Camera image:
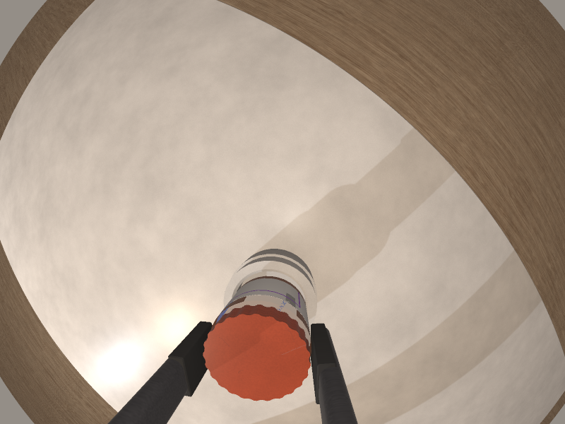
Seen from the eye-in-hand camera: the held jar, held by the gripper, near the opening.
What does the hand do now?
It's lined up and straight, so guide it straight in.
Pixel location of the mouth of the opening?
(269, 306)
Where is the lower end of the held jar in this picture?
(269, 310)
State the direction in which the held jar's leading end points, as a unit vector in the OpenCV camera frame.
[0.04, 0.03, 1.00]
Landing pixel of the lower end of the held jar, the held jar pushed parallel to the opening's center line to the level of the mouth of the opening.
(270, 306)
